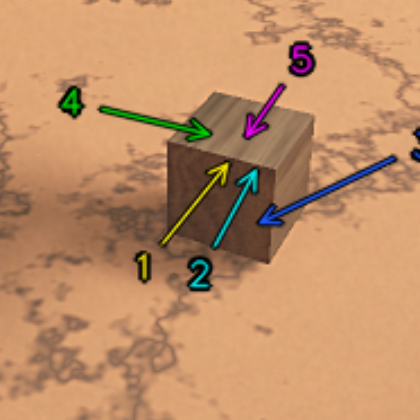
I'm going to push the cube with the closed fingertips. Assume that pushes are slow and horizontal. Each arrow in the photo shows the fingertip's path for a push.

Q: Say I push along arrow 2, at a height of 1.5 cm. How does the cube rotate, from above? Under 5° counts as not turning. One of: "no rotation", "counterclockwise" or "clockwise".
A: counterclockwise
